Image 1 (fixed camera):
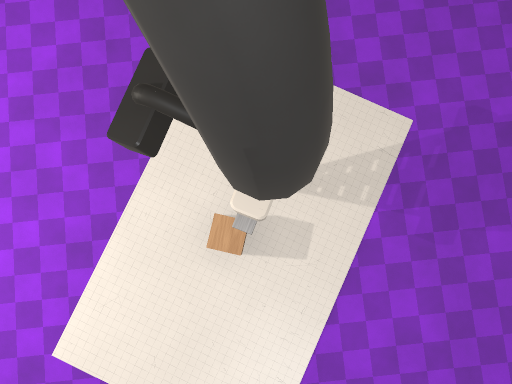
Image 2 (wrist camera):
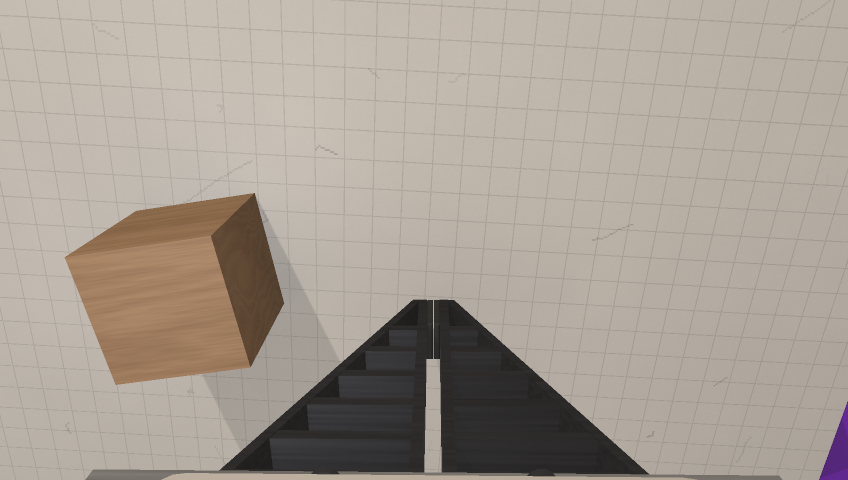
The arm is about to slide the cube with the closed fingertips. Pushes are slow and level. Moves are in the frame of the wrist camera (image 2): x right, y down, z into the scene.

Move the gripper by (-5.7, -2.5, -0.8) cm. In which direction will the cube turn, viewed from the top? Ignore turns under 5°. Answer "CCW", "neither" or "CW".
CCW
